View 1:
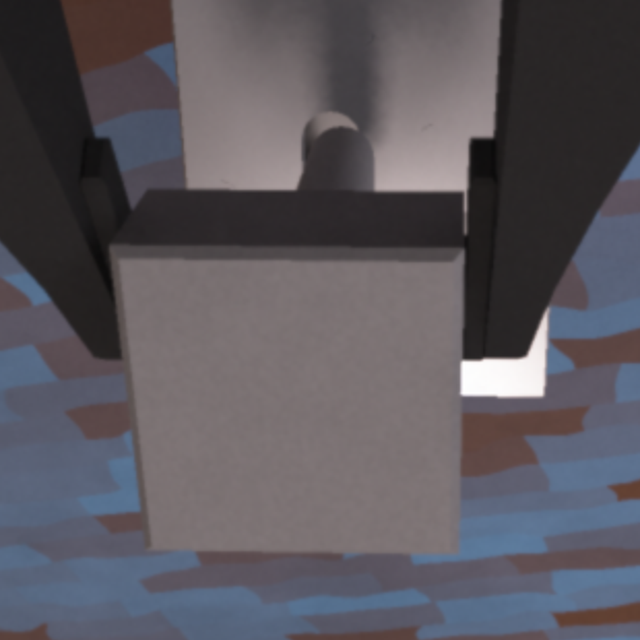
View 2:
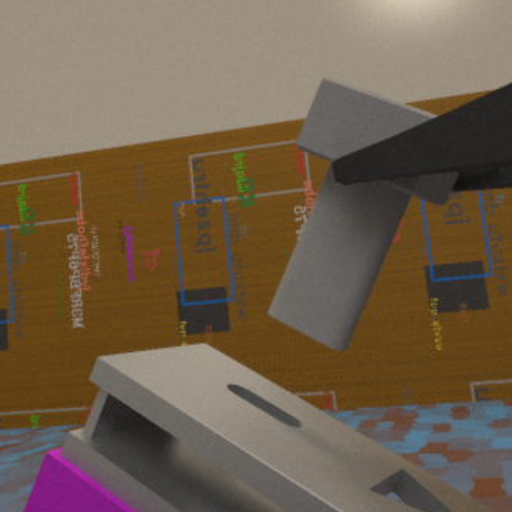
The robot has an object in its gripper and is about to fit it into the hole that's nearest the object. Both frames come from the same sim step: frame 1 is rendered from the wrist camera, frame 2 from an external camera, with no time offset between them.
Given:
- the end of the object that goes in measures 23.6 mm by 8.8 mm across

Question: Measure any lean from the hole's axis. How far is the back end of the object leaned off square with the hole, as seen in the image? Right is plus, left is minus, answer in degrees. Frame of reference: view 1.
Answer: -2°

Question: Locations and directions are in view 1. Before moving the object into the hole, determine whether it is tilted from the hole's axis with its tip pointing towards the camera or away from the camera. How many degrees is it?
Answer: 0 deg

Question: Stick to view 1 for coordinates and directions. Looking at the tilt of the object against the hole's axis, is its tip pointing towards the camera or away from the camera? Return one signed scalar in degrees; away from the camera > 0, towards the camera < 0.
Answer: 0

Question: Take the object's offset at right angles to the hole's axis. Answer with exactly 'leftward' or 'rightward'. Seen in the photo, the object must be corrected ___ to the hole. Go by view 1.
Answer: leftward

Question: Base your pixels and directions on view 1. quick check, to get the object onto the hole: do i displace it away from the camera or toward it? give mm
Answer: away from the camera, 5 mm

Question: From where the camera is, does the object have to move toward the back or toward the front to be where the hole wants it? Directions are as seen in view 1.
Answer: back
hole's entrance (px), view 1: (332, 190)
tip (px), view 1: (343, 213)
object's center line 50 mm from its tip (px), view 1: (308, 354)
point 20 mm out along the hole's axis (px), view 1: (324, 231)
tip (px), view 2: (306, 331)
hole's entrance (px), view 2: (263, 405)
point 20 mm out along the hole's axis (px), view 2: (290, 339)
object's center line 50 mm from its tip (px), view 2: (378, 159)
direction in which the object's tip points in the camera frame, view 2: [-0.38, 0.92, 0.07]
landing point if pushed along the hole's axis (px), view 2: (271, 414)
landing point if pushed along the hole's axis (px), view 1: (351, 164)

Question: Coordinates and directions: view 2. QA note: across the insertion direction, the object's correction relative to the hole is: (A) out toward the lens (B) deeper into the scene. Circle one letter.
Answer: B
